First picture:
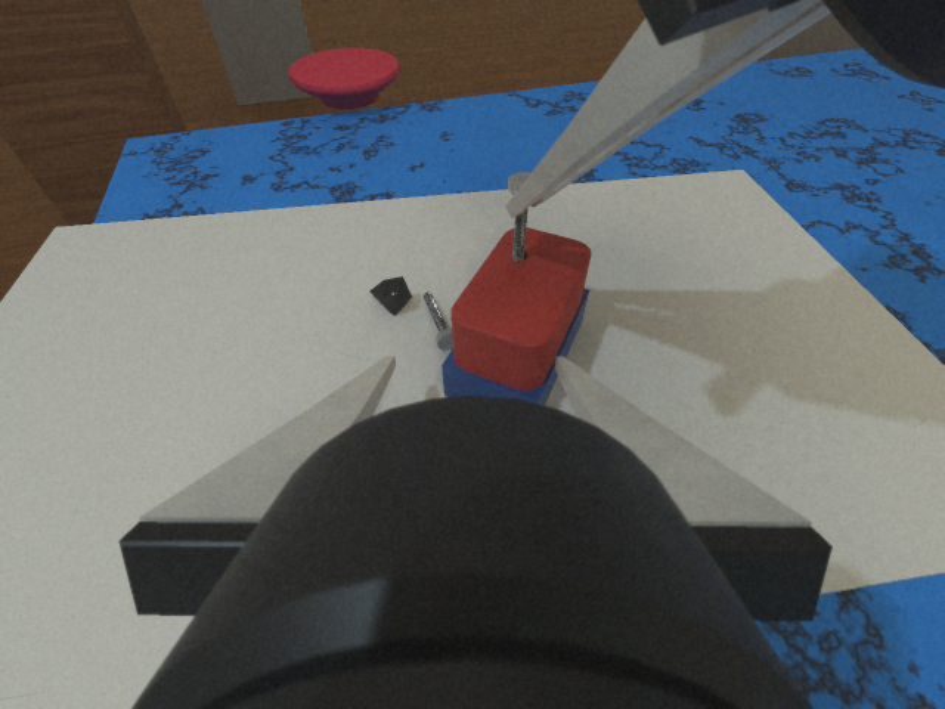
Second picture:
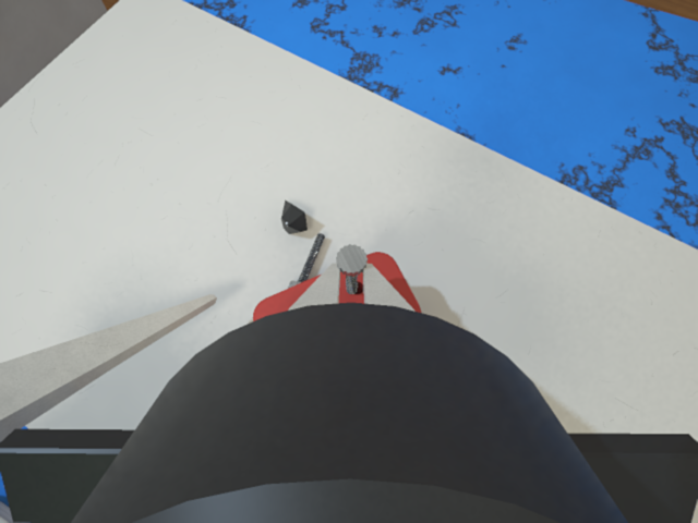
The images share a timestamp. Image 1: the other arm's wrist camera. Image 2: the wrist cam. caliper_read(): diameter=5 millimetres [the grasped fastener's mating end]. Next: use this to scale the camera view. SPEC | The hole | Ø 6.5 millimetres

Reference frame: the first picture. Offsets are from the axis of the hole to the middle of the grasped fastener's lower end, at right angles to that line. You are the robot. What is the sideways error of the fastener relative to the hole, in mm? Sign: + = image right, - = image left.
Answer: -1.1 mm

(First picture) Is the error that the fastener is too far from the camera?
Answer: No
